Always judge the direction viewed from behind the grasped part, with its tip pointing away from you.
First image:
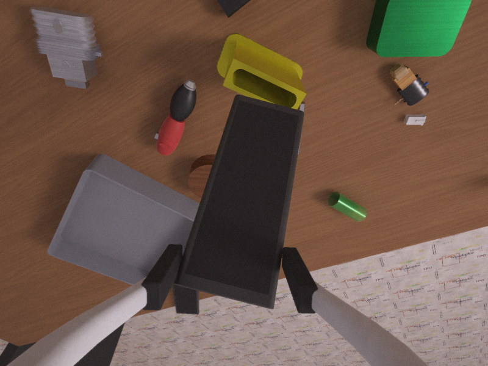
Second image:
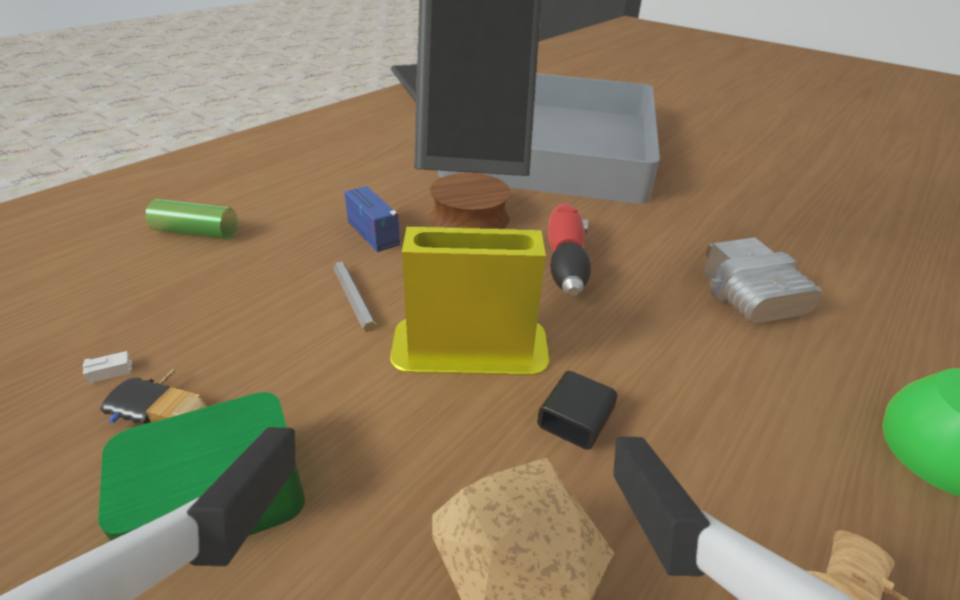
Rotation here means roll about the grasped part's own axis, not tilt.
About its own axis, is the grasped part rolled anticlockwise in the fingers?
no
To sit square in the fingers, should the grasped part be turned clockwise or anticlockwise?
anticlockwise
